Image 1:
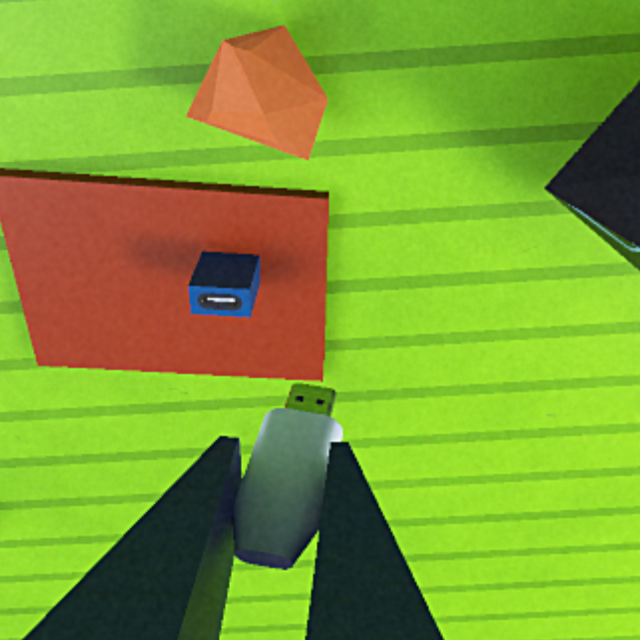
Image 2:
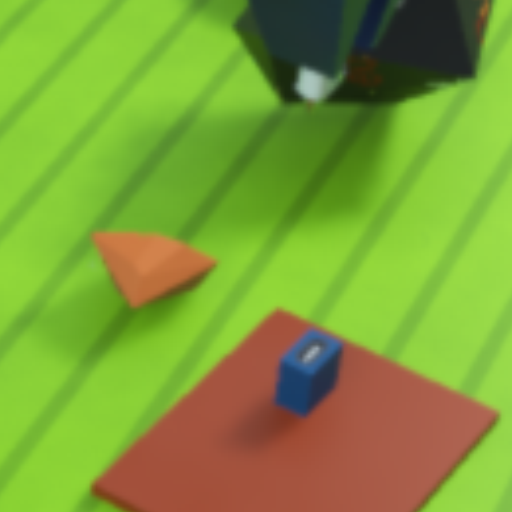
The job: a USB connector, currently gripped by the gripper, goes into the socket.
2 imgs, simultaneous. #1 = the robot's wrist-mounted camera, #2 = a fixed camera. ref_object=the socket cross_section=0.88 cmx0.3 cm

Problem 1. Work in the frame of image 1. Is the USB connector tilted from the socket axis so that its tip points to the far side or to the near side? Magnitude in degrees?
near side, 9°
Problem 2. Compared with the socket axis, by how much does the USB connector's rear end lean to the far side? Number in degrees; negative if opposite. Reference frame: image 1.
+9
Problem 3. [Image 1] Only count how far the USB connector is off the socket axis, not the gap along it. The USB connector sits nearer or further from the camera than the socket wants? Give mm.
Nearer, 27.5 mm.
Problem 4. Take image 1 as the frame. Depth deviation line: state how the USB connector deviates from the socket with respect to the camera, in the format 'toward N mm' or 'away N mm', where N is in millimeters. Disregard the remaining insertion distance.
toward 27.5 mm
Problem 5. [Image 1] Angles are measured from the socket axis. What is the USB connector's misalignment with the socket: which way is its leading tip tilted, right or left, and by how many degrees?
Right, 6 degrees
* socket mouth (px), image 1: (219, 301)
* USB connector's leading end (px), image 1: (314, 388)
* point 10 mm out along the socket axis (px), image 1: (210, 329)
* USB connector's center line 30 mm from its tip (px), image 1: (263, 559)
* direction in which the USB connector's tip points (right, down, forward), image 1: [0.14, -0.62, 0.77]
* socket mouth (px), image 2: (311, 351)
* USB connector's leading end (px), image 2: (315, 103)
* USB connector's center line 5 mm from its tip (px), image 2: (318, 88)
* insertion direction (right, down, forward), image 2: [-0.06, 0.77, 0.64]
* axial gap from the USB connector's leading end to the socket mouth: 46.8 mm
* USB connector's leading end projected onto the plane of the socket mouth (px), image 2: (293, 257)
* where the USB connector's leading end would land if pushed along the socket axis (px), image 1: (337, 236)
